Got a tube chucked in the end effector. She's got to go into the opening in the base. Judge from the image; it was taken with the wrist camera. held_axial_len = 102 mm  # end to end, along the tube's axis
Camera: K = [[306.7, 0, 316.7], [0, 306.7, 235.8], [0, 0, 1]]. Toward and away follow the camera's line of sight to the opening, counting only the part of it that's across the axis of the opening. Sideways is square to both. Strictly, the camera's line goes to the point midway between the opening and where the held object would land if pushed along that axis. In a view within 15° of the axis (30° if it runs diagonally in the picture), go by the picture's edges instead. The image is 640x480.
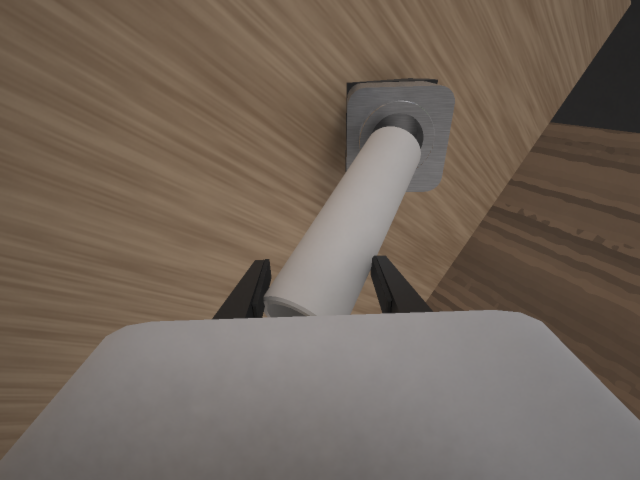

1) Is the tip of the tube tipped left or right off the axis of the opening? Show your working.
Tip at (392, 152)
50 mm back along its center line: (356, 218)
If it were straight, that would be at (410, 187)
The difference has a component of 64.6 px left
At about 2.6 px/mm, that's 64.6 / 2.6 = 24.8 mm
Its rear end leans asin(24.8 / 50) = 30° that way, so its tip points right
So: right
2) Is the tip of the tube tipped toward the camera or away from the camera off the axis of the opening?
toward
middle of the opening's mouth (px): (396, 140)
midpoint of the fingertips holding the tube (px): (320, 266)
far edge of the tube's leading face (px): (406, 173)
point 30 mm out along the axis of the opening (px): (405, 155)
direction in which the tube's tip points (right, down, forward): [0.44, -0.70, 0.56]
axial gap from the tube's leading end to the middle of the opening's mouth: 19.2 mm
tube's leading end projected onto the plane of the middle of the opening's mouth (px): (387, 143)
